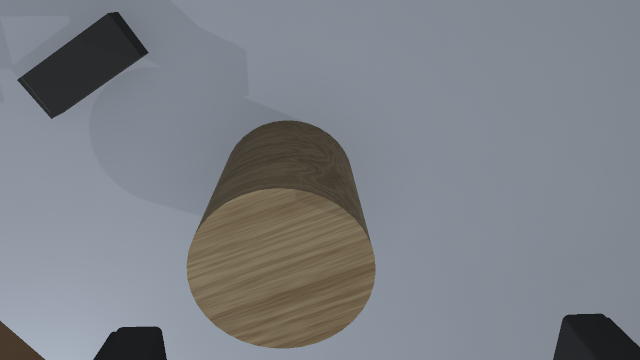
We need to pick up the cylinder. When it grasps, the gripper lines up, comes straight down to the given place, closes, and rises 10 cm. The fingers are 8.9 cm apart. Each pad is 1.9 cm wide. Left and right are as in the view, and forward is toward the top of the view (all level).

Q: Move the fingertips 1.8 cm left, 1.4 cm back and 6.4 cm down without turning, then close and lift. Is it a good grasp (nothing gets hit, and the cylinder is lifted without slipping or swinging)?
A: Yes.
